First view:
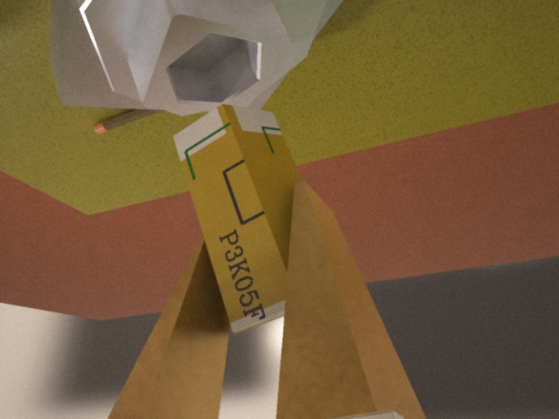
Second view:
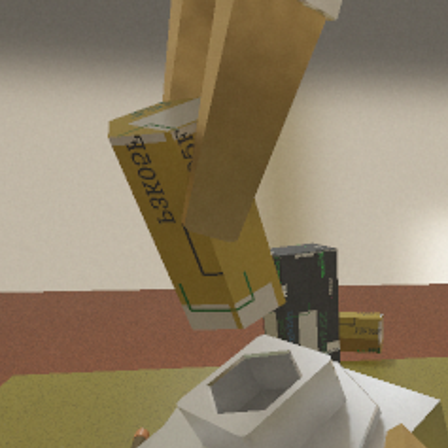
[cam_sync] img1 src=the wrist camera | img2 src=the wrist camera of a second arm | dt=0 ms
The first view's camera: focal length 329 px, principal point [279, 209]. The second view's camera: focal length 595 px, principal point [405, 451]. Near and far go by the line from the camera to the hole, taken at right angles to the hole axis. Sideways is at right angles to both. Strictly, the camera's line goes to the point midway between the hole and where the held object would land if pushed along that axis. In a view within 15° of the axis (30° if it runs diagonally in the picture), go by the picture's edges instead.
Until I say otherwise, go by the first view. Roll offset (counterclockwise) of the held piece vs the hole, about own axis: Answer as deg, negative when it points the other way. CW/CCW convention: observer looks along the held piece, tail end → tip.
-3
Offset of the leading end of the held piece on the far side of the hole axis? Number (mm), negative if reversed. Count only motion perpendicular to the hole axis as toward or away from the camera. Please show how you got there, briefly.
The first view: tip at [225, 140], hole at [217, 74]
The second view: tip at [236, 303], hole at [253, 380]
Let g be the gap along the axis, d the offset away from the first view's camera, and s the offset to the right in the first view
s ≈ -6.0 mm
In the first view it looks 19.3 mm out along the axis: 0.79 g + 0.62 d + 0.02 s = 19.3
In the second view it looks 6.6 mm across the axis (right is positive): -0.91 d - 0.42 s = 6.6
Solving: g = 28.1 mm, d = -4.5 mm
Answer: -4.5
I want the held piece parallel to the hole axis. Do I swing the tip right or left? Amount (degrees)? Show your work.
Tip at [225, 140]
50 mm back along its center line: [279, 285]
If it were straight, that would be at [283, 284]
The difference has a component of 3.9 px left
At about 3.49 px/mm, that's 3.9 / 3.49 = 1.1 mm
Its tail end leans asin(1.1 / 50) = 1° that way, so its tip points right
Answer: Left, 1°
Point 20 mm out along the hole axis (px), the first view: [236, 120]
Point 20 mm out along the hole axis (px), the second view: [230, 335]
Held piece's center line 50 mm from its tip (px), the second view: [178, 145]
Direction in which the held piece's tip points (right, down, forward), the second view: [0.13, 0.71, 0.69]
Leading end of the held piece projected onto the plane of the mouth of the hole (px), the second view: [267, 368]
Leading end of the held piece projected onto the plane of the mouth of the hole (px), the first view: [198, 73]
